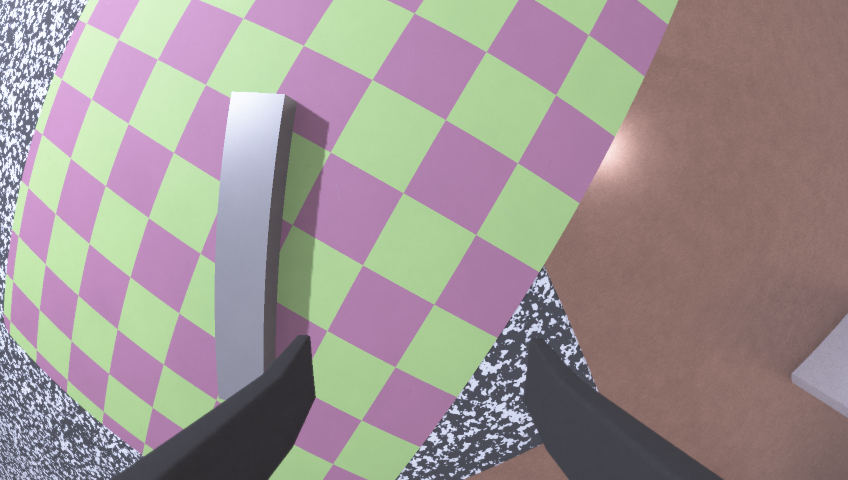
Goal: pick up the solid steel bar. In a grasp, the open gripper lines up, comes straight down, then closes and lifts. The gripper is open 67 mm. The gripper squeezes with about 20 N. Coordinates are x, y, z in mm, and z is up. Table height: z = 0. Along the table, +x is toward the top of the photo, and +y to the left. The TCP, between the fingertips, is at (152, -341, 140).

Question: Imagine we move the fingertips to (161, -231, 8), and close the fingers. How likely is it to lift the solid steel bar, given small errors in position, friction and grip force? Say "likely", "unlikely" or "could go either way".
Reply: could go either way
